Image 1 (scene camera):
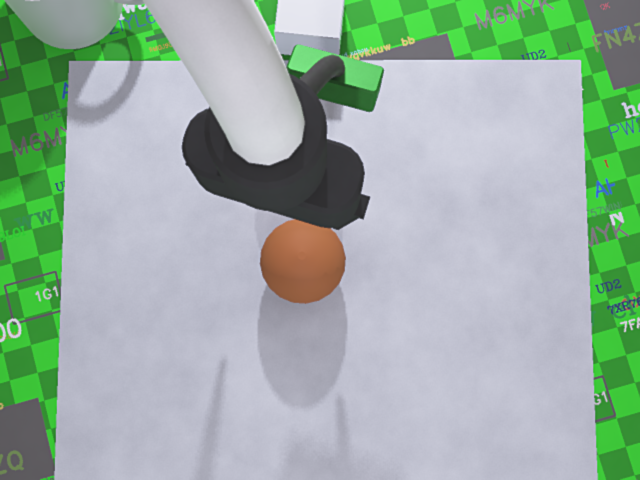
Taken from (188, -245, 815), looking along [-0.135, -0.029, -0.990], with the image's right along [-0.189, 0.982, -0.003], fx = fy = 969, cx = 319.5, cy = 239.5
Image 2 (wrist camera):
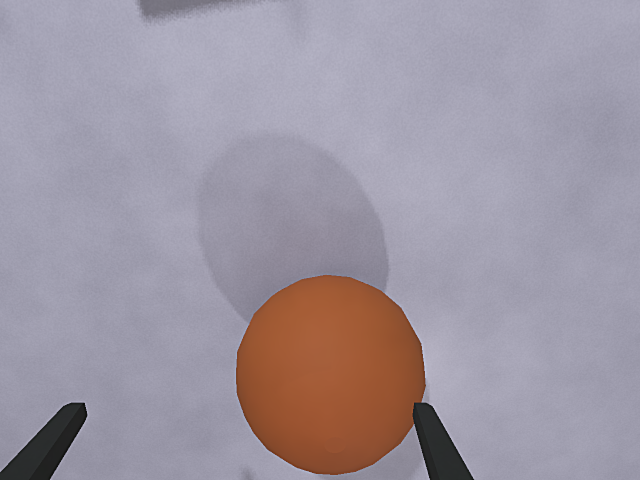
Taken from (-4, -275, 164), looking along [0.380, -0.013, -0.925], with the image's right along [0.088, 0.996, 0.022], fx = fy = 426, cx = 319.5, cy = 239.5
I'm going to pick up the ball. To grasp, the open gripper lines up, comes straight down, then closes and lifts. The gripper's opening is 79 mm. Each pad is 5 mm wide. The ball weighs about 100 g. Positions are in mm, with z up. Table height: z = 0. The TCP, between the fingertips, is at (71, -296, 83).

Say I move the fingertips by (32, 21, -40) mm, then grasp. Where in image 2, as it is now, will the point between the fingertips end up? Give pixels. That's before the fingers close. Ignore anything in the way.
(337, 389)

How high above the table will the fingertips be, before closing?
43 mm

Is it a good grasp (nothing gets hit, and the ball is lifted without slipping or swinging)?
Yes.
